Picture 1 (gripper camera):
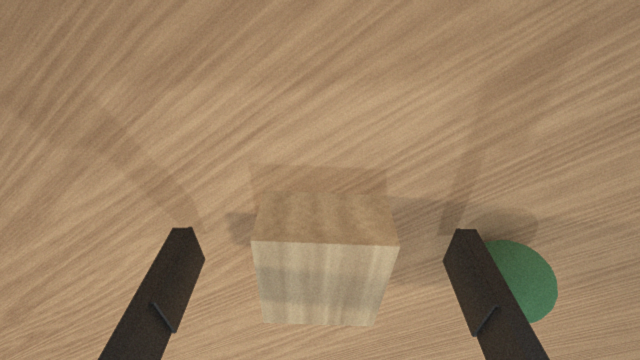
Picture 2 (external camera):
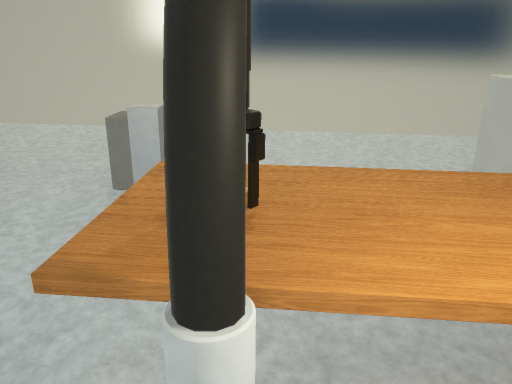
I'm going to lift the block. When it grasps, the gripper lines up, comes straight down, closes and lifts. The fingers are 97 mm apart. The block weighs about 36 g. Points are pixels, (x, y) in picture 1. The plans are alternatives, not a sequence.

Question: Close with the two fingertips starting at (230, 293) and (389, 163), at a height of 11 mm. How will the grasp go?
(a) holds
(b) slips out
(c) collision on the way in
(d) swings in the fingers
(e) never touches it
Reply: b

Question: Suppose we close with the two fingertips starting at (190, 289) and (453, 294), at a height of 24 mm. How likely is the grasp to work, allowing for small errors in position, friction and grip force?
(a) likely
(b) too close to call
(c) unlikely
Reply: b

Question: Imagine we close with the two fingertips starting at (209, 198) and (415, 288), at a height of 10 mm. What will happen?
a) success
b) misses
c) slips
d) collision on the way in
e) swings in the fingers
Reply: a
